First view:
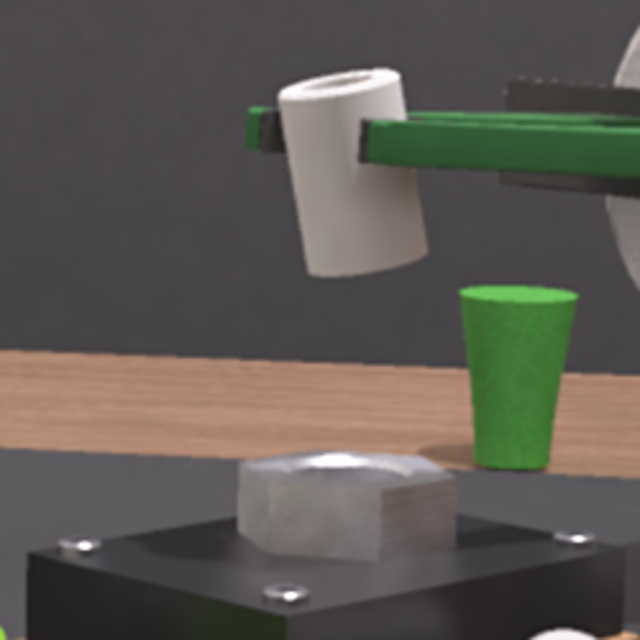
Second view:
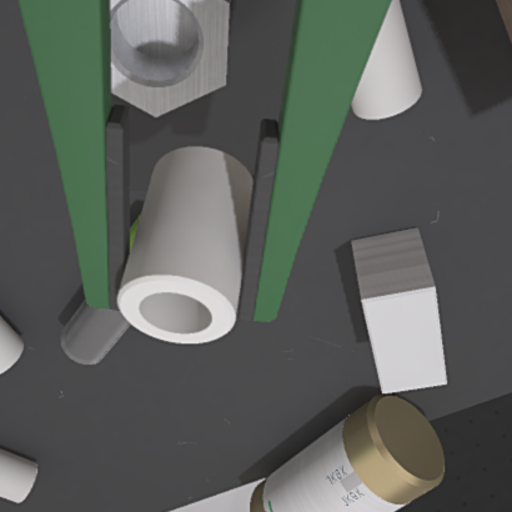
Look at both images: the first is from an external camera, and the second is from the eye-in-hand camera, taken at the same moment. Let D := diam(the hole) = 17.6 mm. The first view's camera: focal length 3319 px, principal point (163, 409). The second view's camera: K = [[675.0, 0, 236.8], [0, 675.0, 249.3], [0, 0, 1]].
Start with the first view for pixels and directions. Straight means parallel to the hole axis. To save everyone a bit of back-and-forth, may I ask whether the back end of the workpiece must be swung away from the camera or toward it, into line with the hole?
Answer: Away
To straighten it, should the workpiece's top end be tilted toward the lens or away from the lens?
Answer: Away from the lens, 4 degrees.
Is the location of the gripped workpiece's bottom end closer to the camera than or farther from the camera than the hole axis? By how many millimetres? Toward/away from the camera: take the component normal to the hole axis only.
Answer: 15 mm closer
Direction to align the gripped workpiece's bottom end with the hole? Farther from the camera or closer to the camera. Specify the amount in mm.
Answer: 15 mm farther
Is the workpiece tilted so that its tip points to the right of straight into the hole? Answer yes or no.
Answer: yes
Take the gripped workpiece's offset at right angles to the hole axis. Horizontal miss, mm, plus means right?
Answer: 2 mm
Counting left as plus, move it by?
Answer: 2 mm
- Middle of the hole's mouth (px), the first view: (347, 468)
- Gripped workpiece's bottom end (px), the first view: (368, 261)
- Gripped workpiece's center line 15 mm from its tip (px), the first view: (350, 158)
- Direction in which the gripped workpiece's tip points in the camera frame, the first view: [0.18, 0.96, 0.22]
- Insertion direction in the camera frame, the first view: [-0.02, 0.99, 0.16]
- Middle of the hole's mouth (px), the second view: (153, 41)
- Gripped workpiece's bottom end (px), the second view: (203, 184)
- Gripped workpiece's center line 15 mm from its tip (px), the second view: (188, 254)
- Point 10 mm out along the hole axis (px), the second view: (147, 64)
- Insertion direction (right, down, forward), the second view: [0.02, -0.66, 0.75]
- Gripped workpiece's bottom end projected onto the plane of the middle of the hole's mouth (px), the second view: (212, 90)
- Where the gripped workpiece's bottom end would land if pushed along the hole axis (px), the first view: (360, 488)
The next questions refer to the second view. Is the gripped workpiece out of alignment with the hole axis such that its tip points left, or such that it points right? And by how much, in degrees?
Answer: 4° right
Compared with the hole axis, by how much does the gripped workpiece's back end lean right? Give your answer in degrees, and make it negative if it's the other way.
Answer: -4
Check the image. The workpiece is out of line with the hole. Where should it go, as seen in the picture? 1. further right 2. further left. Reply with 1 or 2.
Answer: 2
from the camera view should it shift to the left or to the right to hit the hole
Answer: to the left
